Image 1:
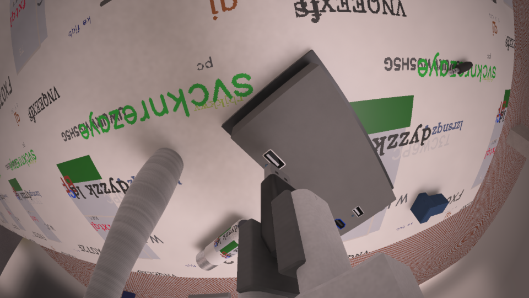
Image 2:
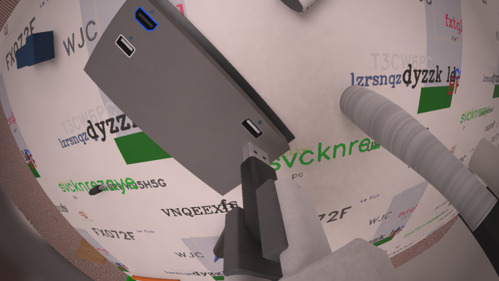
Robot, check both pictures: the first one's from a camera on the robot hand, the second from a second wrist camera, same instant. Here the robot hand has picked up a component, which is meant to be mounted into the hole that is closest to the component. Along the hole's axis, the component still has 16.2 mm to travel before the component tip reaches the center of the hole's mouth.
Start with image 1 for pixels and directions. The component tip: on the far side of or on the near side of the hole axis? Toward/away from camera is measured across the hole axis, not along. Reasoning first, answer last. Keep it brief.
Image 1: tip at [276, 172], hole at [274, 160]
Image 2: tip at [255, 150], hole at [252, 128]
Let g be the gap along the axis, d the offset away from image 1's camera, and s the offset to the right in image 1
s ≈ 0.2 mm
In image 1 it looks 5.9 mm out along the axis: 0.54 g + 0.84 d = 5.9
In image 2 it looks 10.2 mm out along the axis: 0.44 g - 0.9 d + 0.03 s = 10.2
Solving: g = 16.2 mm, d = -3.4 mm
So: Near side
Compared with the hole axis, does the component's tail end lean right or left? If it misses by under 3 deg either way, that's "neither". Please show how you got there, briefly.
Tip at [276, 172]
10 mm back along its center line: [278, 185]
If it were straight, that would be at [279, 186]
The difference has a component of 0.4 px left
At about 2.41 px/mm, that's 0.4 / 2.41 = 0.2 mm
Its tail end leans asin(0.2 / 10) = 1° that way, so its tip points right
So: neither
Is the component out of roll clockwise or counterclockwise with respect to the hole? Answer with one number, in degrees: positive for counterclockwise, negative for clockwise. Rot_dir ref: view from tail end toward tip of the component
8
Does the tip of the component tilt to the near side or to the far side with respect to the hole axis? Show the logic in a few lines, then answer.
Tip at [276, 172]
10 mm back along its center line: [278, 185]
If it were straight, that would be at [279, 186]
The difference has a component of 1.8 px to the near side
At about 1.82 px/mm, that's 1.8 / 1.82 = 1.0 mm
Its tail end leans asin(1.0 / 10) = 6° that way, so its tip points to the far side
So: Far side
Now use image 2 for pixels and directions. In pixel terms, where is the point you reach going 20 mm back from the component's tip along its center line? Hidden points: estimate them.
[260, 182]
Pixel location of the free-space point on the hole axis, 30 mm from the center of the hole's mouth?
[256, 161]
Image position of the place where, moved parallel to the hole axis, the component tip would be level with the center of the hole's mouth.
[252, 134]
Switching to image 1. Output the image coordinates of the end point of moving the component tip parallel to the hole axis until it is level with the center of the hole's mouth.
[273, 154]
